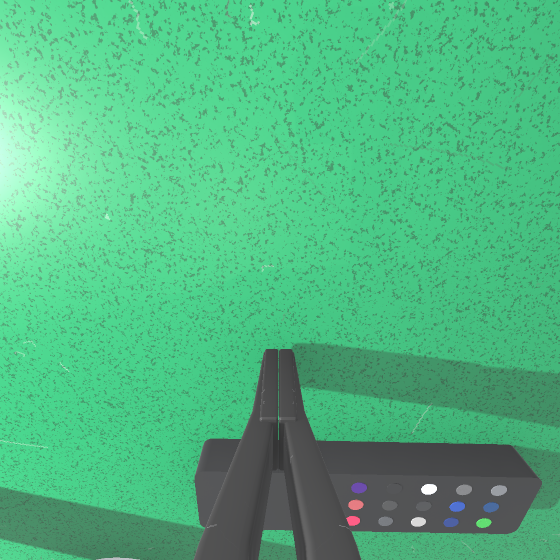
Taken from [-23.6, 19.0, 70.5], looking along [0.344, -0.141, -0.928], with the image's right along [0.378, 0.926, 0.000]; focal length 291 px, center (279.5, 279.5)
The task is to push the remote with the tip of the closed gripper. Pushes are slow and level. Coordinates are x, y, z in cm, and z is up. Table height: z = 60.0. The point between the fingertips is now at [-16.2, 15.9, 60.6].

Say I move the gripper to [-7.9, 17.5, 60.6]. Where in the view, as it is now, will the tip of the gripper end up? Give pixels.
[370, 484]

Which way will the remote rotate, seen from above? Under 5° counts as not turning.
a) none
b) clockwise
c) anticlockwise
a

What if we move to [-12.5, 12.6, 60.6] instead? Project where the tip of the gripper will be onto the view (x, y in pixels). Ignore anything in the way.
[243, 450]

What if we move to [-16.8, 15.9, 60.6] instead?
[273, 360]
